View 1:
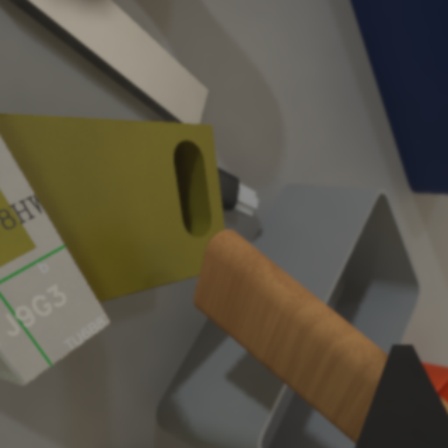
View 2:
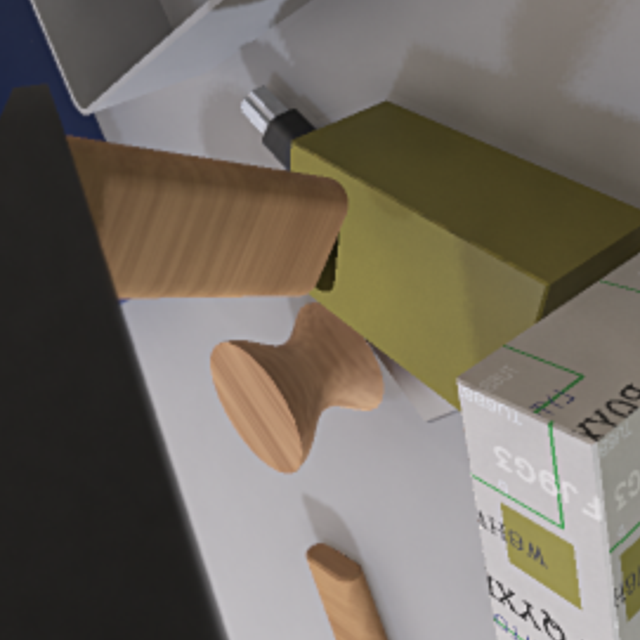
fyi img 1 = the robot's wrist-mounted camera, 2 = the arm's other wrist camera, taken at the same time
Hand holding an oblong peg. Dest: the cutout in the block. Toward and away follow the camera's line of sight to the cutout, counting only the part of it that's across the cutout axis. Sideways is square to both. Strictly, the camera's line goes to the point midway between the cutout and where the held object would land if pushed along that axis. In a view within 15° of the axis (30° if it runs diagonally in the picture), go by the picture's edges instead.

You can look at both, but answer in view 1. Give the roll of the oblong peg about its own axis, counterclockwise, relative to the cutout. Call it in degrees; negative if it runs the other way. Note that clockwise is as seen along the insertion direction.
1.7
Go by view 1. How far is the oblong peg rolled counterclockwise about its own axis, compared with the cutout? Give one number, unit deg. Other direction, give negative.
1.7
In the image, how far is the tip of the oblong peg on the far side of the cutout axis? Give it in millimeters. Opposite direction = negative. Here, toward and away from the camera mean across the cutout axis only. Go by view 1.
-11
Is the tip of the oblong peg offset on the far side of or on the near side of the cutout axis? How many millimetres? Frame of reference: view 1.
11 mm to the near side
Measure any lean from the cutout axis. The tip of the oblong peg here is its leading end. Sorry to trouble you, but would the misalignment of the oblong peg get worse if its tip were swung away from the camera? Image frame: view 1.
No
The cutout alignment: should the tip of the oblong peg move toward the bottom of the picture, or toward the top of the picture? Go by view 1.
up
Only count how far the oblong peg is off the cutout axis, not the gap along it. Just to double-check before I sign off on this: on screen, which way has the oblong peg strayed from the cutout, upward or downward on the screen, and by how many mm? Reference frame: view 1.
Downward, 25 mm
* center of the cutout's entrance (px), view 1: (193, 190)
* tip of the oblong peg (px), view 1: (212, 268)
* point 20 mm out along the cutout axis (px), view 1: (238, 193)
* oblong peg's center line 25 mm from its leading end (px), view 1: (267, 314)
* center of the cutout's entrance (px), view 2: (318, 246)
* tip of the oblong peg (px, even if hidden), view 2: (313, 236)
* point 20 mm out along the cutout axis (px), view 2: (266, 272)
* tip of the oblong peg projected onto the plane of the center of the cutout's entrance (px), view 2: (368, 209)
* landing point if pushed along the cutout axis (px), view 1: (169, 262)
